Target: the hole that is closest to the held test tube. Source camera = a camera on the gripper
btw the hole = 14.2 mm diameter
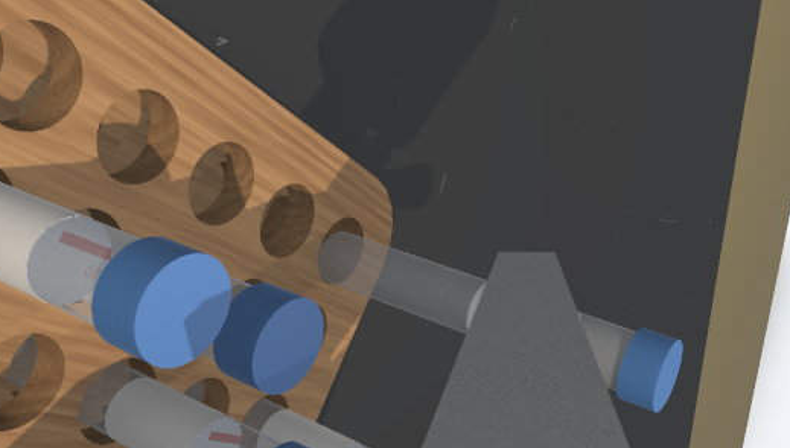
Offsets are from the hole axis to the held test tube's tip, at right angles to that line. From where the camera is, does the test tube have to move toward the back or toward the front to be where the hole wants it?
back
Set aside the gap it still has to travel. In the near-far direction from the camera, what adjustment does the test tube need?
Move it farther from the camera.
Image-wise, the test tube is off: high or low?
Low
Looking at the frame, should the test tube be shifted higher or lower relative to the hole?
Higher
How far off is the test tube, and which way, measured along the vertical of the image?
1.4 mm toward the bottom
